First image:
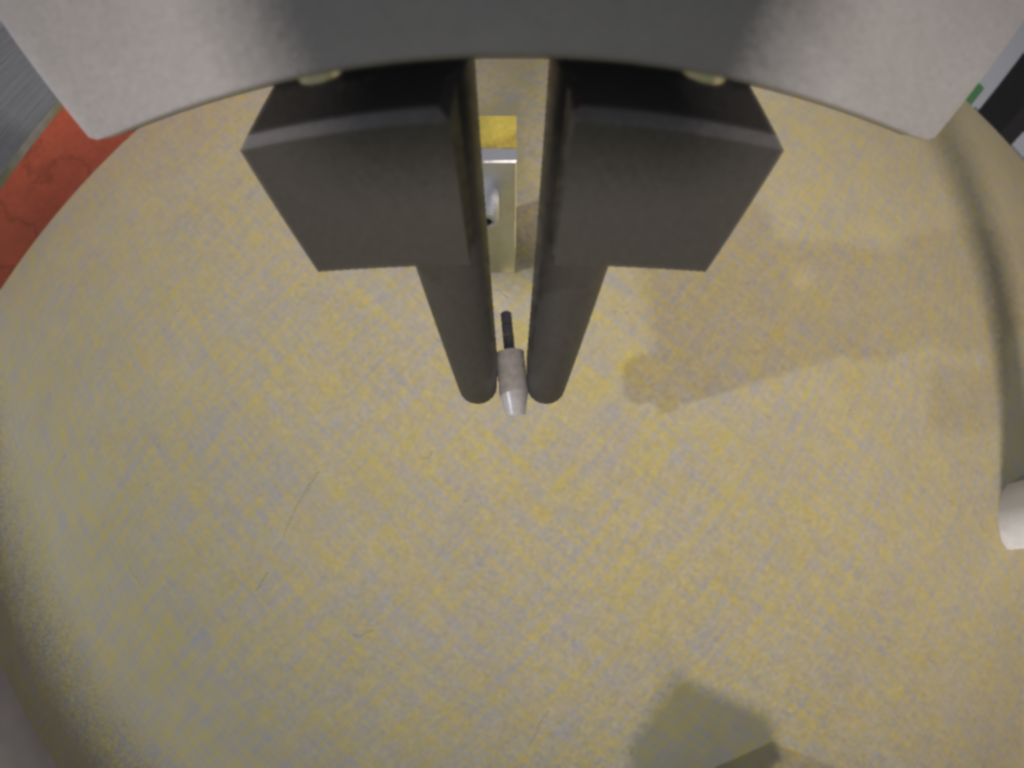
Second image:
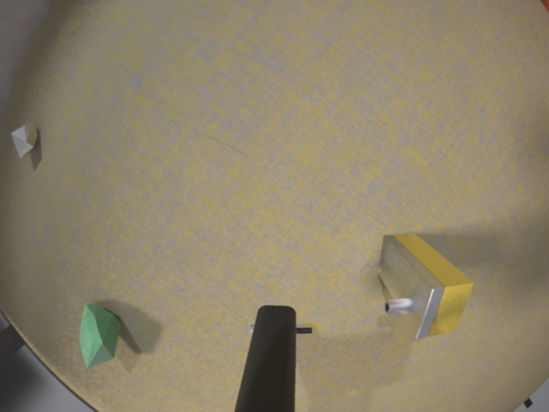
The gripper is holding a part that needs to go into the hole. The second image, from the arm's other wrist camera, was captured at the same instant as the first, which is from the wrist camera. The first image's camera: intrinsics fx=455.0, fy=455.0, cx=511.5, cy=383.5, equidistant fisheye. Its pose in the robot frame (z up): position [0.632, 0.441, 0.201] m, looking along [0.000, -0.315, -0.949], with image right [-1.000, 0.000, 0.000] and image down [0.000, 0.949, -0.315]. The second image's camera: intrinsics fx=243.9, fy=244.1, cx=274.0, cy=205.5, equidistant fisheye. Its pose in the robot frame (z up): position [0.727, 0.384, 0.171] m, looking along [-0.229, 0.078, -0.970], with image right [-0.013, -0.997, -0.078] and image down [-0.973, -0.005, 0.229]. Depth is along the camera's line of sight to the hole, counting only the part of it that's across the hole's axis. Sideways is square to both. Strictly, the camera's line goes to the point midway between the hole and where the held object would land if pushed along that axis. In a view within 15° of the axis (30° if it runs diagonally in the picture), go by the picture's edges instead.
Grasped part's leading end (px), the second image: (312, 330)
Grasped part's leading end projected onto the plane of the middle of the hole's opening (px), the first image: (506, 208)
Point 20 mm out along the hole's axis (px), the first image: (485, 264)
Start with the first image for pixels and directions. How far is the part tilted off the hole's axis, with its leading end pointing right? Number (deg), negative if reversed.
-6
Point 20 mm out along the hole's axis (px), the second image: (354, 310)
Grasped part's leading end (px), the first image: (505, 312)
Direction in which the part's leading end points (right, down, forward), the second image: [0.98, -0.07, -0.17]
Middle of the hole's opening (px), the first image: (487, 221)
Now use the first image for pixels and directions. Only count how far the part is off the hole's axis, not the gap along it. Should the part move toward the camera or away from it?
away
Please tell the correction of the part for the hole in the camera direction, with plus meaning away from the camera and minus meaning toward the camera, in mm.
+8.2 mm
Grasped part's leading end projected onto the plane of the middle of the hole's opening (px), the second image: (388, 325)
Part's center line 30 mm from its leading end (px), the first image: (514, 402)
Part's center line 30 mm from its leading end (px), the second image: (258, 330)
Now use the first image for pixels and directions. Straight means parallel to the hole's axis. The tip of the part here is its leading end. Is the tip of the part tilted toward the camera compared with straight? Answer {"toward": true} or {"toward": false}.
{"toward": true}
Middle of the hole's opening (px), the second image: (387, 307)
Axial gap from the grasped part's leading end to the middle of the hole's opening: 43.8 mm
